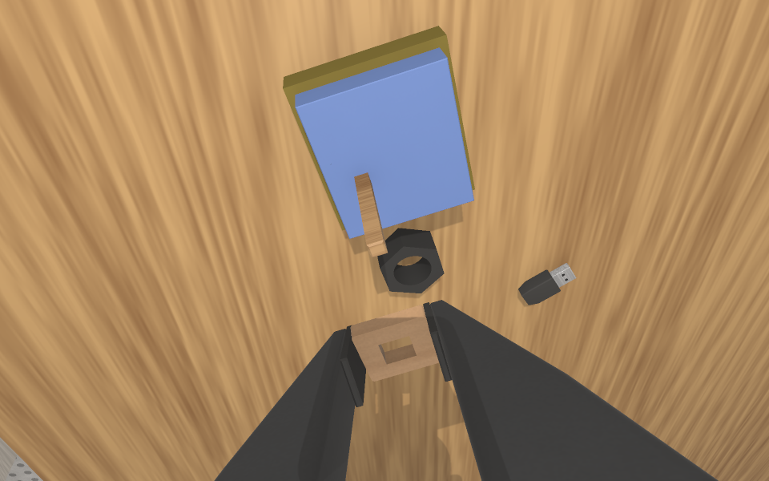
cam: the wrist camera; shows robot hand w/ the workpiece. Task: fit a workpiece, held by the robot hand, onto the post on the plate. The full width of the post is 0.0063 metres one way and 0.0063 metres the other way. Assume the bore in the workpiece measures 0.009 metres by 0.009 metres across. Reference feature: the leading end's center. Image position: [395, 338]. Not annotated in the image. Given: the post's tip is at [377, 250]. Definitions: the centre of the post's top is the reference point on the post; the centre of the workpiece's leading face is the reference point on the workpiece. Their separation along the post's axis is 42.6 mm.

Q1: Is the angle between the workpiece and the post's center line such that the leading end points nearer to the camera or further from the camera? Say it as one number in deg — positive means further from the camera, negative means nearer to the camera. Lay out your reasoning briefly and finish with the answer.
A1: Leading end at [395, 338]
10 mm back along its center line: [400, 366]
If it were straight, that would be at [401, 366]
The difference has a component of 0.2 px nearer to the camera
At about 2.3 px/mm, that's 0.2 / 2.3 = 0.1 mm
Its back end leans asin(0.1 / 10) = 1° that way, so its leading end points further from the camera
Answer: 1

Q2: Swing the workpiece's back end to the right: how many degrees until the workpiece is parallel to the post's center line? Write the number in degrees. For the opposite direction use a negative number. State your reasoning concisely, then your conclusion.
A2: Leading end at [395, 338]
10 mm back along its center line: [400, 366]
If it were straight, that would be at [401, 366]
The difference has a component of 0.0 px to the left
At about 3.68 px/mm, that's 0.0 / 3.68 = 0.0 mm
Its back end leans asin(0.0 / 10) = 0° that way
Answer: 0

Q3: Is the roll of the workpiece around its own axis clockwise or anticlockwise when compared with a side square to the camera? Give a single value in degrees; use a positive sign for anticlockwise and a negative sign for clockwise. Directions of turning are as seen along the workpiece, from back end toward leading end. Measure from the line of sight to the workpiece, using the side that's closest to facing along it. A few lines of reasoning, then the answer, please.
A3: Across its leading end, its midline runs from [360, 348] to [430, 328]
Square to the camera, that would run from [359, 345] to [430, 330]
So it's rolled about 7° anticlockwise
Answer: 7

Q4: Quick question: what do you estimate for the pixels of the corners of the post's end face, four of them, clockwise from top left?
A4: [369, 247], [382, 243], [385, 253], [372, 257]

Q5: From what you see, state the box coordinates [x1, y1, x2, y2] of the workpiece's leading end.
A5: [349, 303, 437, 369]

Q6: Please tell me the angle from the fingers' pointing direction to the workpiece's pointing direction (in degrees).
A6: 27

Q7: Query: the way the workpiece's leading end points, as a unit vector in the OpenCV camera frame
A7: [-0.14, -0.60, 0.79]

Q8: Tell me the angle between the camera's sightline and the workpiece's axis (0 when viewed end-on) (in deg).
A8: 49

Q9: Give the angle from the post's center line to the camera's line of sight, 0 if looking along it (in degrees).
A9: 39

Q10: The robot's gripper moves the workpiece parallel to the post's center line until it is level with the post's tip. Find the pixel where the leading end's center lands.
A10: [376, 247]
